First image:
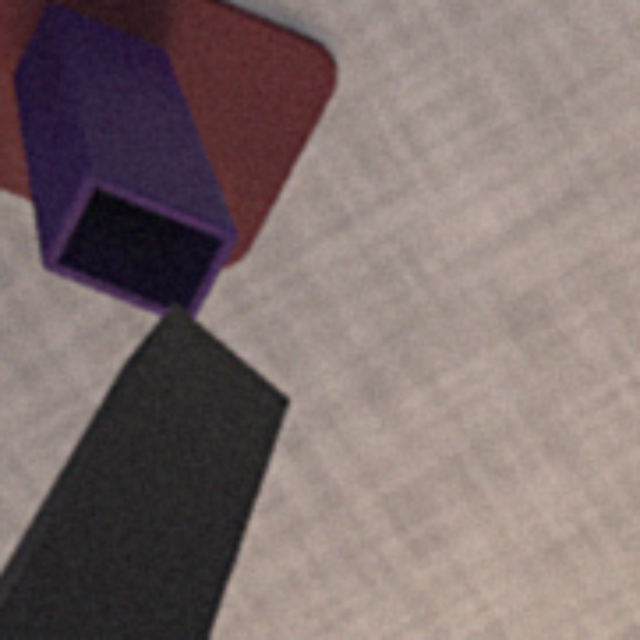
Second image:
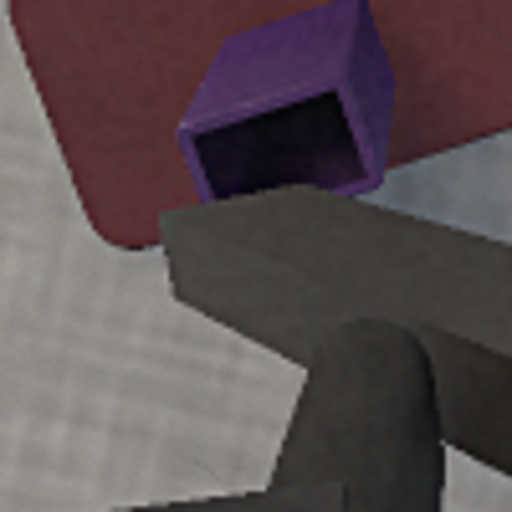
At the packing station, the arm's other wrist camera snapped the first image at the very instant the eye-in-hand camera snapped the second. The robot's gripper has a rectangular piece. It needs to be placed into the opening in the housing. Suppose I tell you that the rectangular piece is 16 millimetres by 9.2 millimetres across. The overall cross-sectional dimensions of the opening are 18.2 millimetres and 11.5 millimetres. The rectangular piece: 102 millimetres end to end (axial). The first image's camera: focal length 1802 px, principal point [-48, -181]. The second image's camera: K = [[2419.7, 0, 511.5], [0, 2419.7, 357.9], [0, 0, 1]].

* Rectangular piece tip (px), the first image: [207, 380]
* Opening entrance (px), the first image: [140, 251]
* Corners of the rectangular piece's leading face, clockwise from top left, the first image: [174, 301], [291, 399], [240, 458], [125, 361]
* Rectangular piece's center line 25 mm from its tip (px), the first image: [160, 480]
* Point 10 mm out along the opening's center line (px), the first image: [151, 291]
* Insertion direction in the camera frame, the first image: [-0.03, -0.24, 0.97]
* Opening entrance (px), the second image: [279, 157]
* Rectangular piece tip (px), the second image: [238, 240]
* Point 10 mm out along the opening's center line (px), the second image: [273, 176]
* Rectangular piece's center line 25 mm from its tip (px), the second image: [305, 267]
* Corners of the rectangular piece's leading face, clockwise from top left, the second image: [157, 213], [301, 183], [316, 267], [173, 298]
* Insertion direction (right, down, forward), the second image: [-0.02, -0.29, 0.96]
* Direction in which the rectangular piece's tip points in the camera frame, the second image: [-0.36, -0.15, 0.92]
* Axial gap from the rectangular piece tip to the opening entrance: 30 mm
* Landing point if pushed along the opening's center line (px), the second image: [260, 178]
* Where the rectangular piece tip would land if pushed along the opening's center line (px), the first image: [167, 250]
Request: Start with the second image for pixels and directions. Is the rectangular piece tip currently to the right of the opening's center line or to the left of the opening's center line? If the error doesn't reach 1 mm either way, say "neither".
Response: Left
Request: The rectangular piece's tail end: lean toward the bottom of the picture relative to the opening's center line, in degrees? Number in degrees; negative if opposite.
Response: -7
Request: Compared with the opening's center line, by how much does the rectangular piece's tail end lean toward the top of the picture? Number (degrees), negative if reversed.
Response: +7
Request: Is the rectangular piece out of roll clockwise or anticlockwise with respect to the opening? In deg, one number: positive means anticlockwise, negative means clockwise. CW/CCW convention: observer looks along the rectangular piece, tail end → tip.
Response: -10
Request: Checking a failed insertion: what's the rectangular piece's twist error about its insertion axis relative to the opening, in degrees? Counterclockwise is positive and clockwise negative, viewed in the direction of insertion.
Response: -10°
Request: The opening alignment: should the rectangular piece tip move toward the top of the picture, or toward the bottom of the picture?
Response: Up
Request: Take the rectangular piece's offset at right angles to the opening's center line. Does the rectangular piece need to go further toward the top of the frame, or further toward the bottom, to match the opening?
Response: Further toward the top
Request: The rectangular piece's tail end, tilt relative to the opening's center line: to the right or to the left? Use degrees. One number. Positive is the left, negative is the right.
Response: -20
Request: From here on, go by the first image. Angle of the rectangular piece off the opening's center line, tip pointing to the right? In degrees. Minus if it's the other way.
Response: +17
